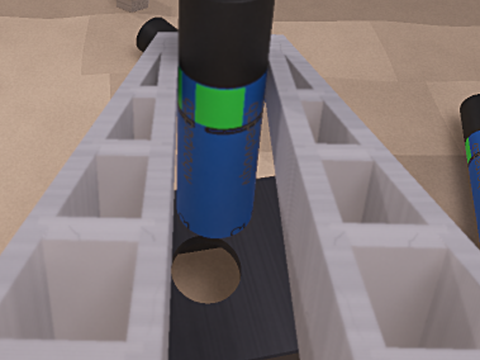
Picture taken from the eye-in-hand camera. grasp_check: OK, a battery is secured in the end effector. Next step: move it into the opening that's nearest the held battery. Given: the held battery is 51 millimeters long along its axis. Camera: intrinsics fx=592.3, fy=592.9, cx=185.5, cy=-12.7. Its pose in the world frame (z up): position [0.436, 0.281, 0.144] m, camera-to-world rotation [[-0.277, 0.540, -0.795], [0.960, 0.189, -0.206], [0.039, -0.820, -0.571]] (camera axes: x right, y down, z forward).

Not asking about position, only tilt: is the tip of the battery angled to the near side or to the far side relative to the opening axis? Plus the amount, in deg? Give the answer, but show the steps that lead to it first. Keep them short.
Tip at [214, 206]
30 mm back along its center line: [221, 82]
If it were straight, that would be at [227, 91]
The difference has a component of 9.4 px to the far side
At about 4.38 px/mm, that's 9.4 / 4.38 = 2.1 mm
Its tail end leans asin(2.1 / 30) = 4° that way, so its tip points to the near side
Final answer: Near side, 4 degrees
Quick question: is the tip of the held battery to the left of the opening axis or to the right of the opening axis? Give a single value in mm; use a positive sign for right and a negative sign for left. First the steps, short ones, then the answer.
Tip at [214, 206], opening at [206, 267]
Gap along the axis ≈ 26.5 mm
Pushed straight in, it lands at [206, 282]
Its miss has a component of 1.7 px right
Scale that way ≈ 4.65 px/mm
Offset = 1.7 / 4.65 = 0.4 mm
Final answer: +0.4
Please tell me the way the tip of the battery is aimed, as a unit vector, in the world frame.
[0.07, 0.04, -1.00]
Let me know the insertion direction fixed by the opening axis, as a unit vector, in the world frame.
[0.00, 0.00, -1.00]
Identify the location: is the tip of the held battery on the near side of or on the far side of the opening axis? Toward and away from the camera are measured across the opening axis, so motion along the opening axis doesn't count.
Near side
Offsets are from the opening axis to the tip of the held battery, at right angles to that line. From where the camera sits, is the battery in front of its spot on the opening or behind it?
in front
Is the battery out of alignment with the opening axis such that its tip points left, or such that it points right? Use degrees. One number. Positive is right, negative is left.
+2
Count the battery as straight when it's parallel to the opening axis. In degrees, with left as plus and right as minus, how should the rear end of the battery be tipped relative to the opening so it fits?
-2°
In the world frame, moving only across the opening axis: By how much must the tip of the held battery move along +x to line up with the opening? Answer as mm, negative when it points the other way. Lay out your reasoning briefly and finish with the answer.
Move right ≈ -0.4 mm, along [-0.15, 0.99, 0.00]
Move to the far side ≈ 3.2 mm, along [-0.99, -0.15, 0.00]
x: -0.4 × -0.15 + 3.2 × -0.99 = -3.1 mm
Final answer: -3.1
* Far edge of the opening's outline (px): [209, 235]
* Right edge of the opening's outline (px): [241, 272]
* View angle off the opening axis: 30 degrees
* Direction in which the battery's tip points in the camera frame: [-0.01, 0.86, 0.51]
